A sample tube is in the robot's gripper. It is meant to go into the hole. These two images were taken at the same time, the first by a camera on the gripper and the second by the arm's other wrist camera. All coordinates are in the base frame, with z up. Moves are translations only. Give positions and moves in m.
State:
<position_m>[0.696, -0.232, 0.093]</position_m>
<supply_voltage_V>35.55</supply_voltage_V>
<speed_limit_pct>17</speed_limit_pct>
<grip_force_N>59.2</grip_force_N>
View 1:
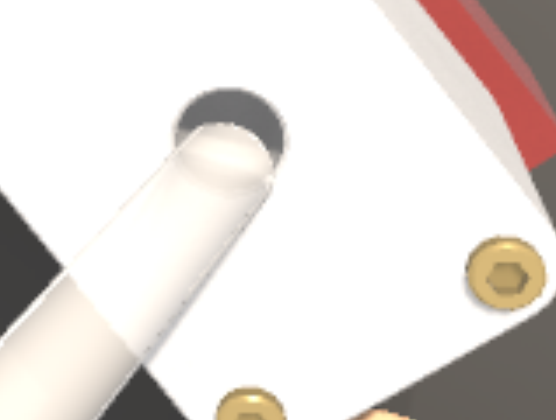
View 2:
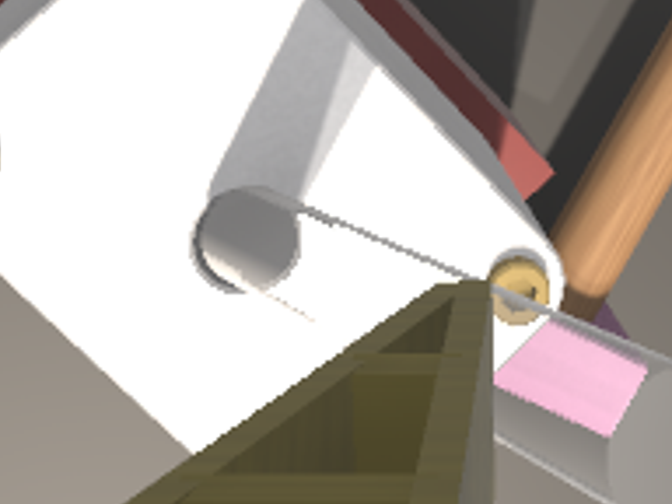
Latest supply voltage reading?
35.55 V

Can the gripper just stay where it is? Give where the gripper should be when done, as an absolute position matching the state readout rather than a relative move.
[0.696, -0.232, 0.093]
